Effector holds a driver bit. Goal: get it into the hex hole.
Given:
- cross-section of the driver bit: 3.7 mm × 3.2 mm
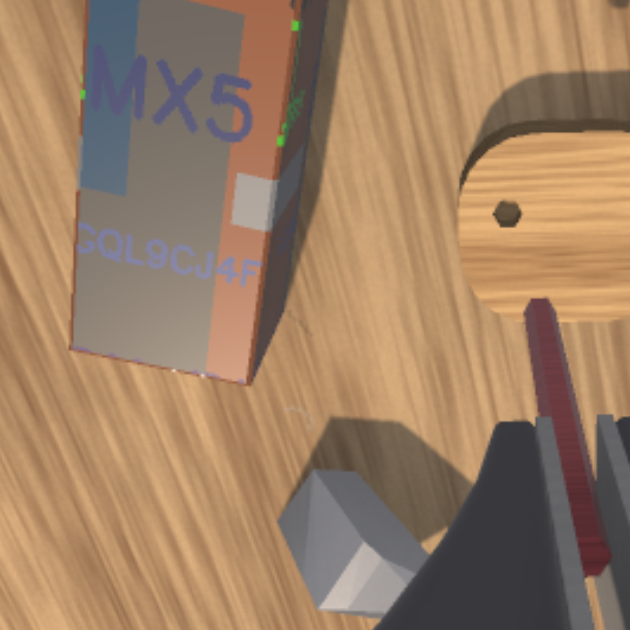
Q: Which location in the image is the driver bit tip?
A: (539, 311)

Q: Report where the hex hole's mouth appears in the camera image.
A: (507, 213)

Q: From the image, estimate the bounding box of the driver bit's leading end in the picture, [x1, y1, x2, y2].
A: [524, 297, 554, 324]

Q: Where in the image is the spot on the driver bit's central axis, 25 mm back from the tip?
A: (555, 393)

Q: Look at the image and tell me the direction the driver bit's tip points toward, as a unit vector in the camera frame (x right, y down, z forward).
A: [-0.04, -0.48, 0.88]

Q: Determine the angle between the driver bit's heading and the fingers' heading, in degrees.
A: 0.8

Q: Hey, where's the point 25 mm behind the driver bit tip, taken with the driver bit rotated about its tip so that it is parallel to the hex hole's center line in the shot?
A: (557, 393)

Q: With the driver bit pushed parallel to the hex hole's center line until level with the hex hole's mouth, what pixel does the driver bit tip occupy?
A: (521, 228)

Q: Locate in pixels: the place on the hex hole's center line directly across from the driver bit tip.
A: (521, 293)

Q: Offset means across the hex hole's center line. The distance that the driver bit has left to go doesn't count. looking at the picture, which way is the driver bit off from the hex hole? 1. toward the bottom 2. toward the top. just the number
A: 1

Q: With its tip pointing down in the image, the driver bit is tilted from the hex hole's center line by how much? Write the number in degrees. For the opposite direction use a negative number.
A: 0.1

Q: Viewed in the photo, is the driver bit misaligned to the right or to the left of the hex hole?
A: Right

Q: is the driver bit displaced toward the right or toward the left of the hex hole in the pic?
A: toward the right
